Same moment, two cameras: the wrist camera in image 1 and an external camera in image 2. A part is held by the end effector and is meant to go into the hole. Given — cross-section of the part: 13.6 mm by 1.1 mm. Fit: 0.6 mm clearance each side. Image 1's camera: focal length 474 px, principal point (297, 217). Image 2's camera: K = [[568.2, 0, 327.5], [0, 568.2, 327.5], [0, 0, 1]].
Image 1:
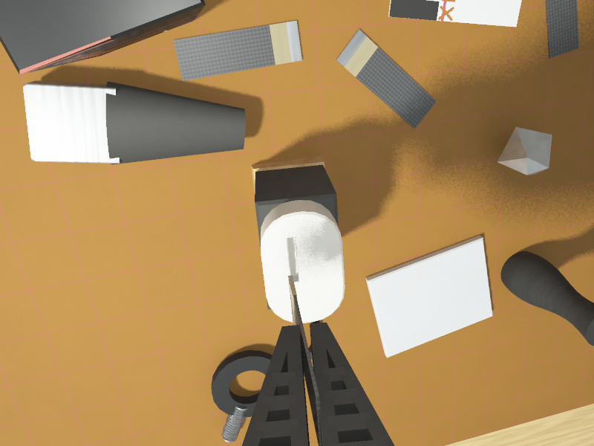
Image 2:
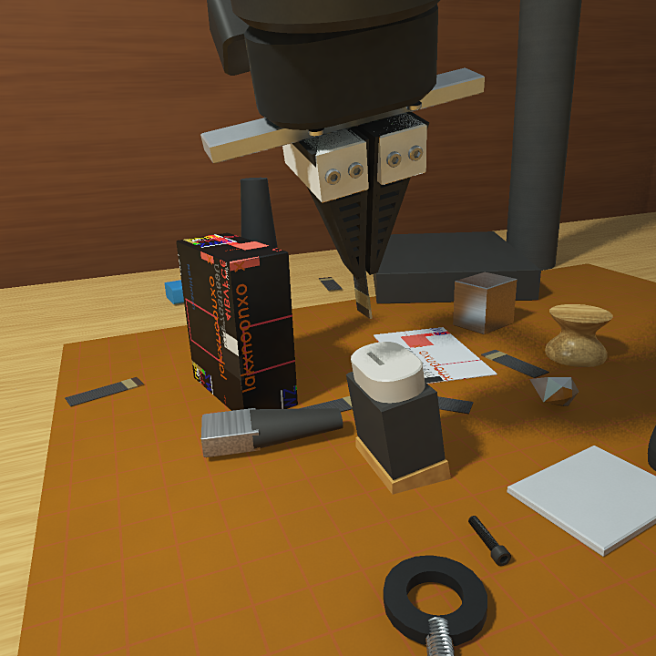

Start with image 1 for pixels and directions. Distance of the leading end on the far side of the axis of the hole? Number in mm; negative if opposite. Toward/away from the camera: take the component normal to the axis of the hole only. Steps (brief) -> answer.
Image 1: leading end at (292, 298), hole at (293, 260)
Image 2: leading end at (364, 314), hole at (375, 358)
Let g be the gap along the axis, d the offset away from image 1's camera, and s the offset to the right in image 1
s ≈ -1.7 mm
In image 1 it looks 9.7 mm out along the axis: 0.45 g + 0.89 d + 0.01 s = 9.7
In image 2 it looks 18.8 mm out along the axis: 0.89 g - 0.42 d + 0.17 s = 18.8
Solving: g = 21.5 mm, d = 0.1 mm
Final answer: 0.1
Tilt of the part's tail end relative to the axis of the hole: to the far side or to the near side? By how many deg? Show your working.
If it were straight, the part would be seen about 31° from end-on
It's seen about 30° from end-on
Its tail end leans 31 - 30 = 1° to the near side, so its leading end points to the far side
Final answer: Near side, 1 deg
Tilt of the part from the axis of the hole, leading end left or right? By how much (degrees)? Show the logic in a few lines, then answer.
Leading end at (292, 298)
30 mm back along its center line: (308, 375)
If it were straight, that would be at (302, 378)
The difference has a component of 6.8 px right
At about 5.06 px/mm, that's 6.8 / 5.06 = 1.3 mm
Its tail end leans asin(1.3 / 30) = 2° that way, so its leading end points left
Final answer: Left, 2 deg
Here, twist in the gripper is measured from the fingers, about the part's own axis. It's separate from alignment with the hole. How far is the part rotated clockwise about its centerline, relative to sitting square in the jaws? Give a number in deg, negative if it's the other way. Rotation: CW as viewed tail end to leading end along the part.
0
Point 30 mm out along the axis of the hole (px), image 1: (301, 316)
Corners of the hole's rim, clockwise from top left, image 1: (287, 238), (295, 237), (299, 281), (291, 282)
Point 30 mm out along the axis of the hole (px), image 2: (364, 293)
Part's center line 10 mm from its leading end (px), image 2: (361, 291)
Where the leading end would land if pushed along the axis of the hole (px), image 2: (372, 359)
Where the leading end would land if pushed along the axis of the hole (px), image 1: (287, 261)
